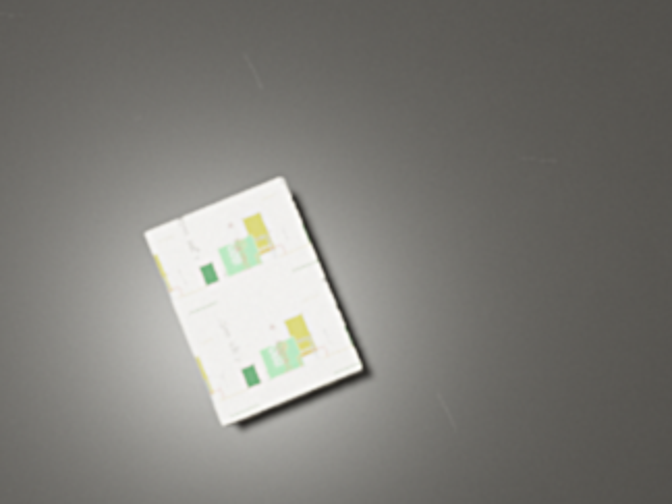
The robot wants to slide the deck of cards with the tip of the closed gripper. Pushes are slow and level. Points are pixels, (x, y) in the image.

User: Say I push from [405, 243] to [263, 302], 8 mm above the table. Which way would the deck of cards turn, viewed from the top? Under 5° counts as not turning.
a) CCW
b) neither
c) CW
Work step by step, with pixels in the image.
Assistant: In the image, it goes mostly left.
The center of mass is at [257, 303].
The push's line passes through the center of mass.
Pushing left, through the center of mass, slides it with almost no turn.
Answer: b
